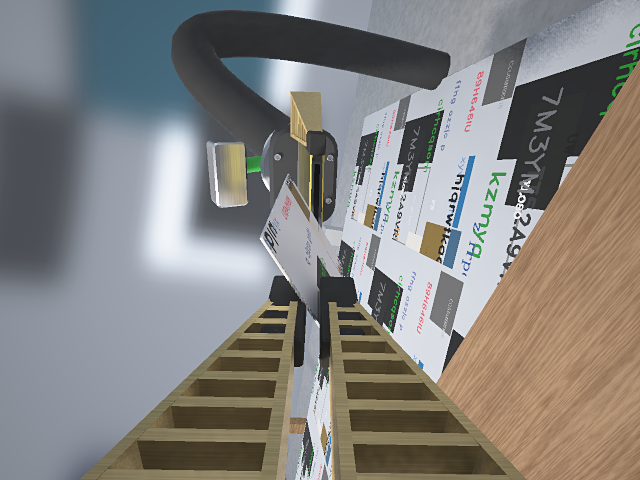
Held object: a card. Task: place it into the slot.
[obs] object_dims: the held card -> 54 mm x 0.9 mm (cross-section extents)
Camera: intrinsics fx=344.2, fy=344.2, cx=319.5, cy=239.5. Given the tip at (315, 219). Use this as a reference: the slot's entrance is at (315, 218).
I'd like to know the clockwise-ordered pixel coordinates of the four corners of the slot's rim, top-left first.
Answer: (314, 164), (320, 164), (317, 267), (312, 267)

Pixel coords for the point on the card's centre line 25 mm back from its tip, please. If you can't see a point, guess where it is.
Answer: (315, 237)

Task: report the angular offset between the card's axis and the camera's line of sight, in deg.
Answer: 18

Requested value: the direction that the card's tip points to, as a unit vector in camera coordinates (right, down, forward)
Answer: [0.00, -0.37, 0.93]

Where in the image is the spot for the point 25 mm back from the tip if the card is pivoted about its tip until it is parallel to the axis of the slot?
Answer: (315, 237)

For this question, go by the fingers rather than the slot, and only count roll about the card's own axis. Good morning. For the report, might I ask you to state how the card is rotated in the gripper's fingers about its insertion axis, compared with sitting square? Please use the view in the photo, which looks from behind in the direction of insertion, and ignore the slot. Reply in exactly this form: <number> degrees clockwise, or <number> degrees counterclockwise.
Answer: 31 degrees counterclockwise

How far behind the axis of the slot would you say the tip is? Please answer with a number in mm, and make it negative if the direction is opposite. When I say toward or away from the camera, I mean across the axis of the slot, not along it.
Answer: 0

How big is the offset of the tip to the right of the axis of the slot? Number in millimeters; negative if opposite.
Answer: 0

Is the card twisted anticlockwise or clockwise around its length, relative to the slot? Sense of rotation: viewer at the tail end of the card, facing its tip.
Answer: anticlockwise
